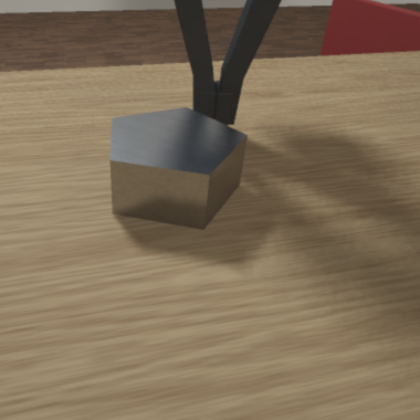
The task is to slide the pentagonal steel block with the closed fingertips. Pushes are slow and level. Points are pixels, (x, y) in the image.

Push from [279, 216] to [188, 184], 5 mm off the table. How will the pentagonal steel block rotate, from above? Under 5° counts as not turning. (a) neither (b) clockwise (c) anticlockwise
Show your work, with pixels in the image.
In the image, it goes mostly left.
The center of mass is at [171, 162]. Projected to the push's height, it's at [171, 177].
The push's line passes through the center of mass.
Pushing left, through the center of mass, slides it with almost no turn.
Answer: a
